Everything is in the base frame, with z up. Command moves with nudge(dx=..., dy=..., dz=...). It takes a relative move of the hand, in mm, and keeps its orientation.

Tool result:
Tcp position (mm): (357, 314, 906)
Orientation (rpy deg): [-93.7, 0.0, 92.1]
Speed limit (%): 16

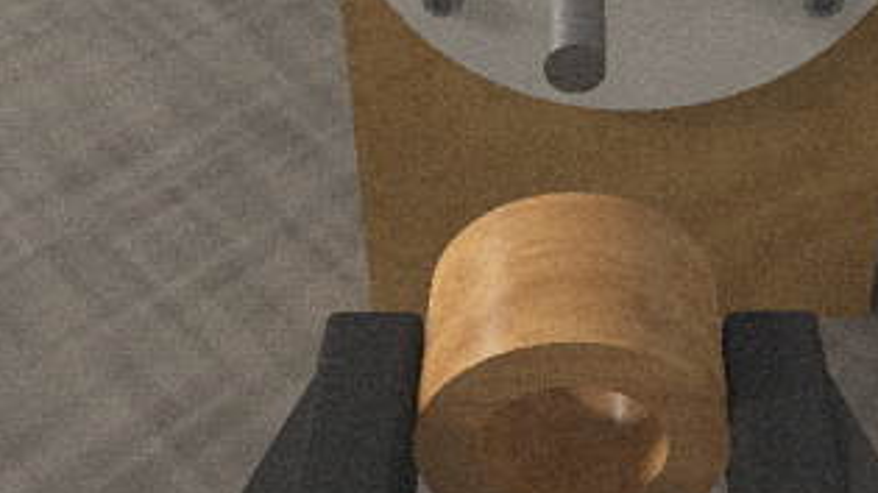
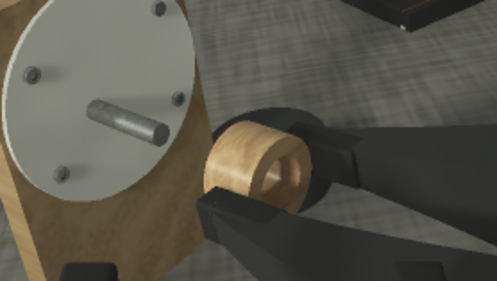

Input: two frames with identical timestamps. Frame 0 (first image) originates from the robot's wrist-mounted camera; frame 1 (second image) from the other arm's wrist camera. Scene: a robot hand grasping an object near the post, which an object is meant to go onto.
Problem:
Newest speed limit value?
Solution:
16%
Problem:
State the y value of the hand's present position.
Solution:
314 mm
